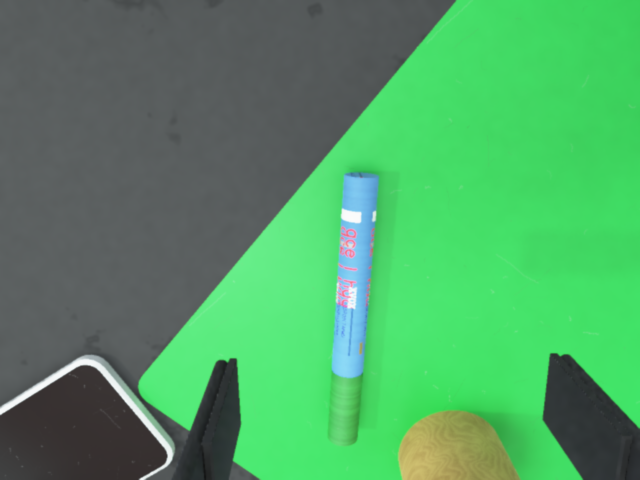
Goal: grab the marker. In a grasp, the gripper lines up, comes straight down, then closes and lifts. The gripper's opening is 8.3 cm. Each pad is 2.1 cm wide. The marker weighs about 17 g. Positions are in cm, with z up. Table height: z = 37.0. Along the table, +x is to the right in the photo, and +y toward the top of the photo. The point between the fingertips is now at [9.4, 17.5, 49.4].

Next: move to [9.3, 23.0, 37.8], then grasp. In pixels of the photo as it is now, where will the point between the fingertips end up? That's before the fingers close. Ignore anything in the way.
[358, 141]

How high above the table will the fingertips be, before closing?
0.8 cm

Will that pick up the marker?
No.

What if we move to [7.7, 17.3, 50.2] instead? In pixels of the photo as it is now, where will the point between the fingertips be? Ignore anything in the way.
[330, 411]

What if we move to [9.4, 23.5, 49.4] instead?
[401, 169]
